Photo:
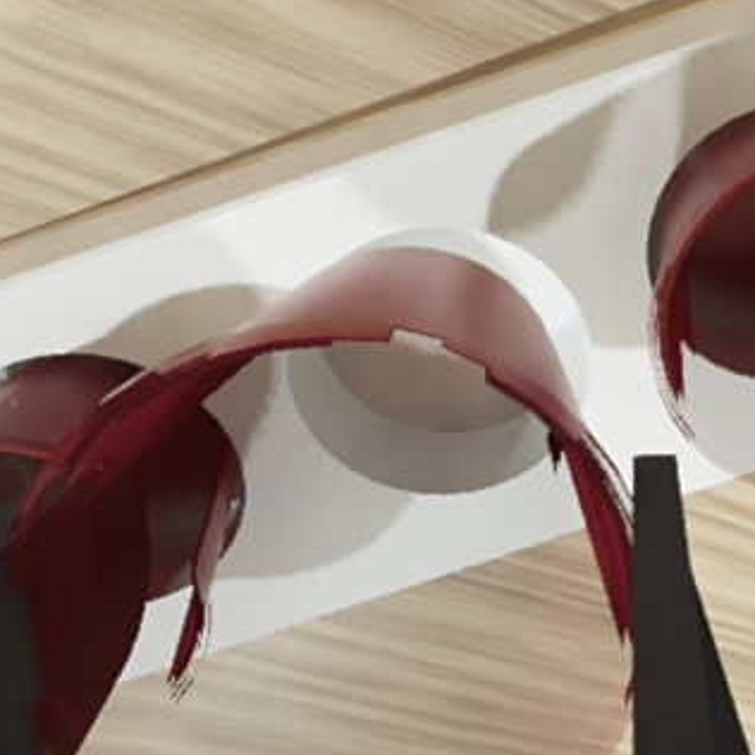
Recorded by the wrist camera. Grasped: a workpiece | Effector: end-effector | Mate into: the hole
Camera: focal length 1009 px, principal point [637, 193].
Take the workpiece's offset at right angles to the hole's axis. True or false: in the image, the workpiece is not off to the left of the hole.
False
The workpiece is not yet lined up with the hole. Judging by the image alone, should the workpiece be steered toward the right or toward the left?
Toward the right
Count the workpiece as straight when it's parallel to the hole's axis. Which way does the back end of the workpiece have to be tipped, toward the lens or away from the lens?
Away from the lens
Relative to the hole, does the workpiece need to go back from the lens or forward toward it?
Back from the lens, 13.0 mm.
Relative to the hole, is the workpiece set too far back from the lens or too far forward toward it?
Too far forward toward the lens, 13.0 mm.
